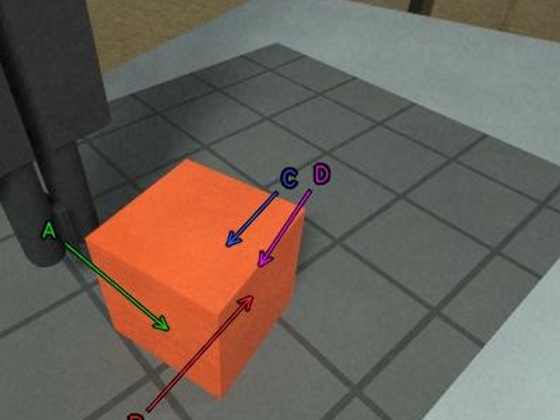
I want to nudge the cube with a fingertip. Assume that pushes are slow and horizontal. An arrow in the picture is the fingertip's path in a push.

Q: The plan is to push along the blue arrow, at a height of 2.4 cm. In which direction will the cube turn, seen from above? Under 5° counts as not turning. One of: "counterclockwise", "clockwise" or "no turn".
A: no turn
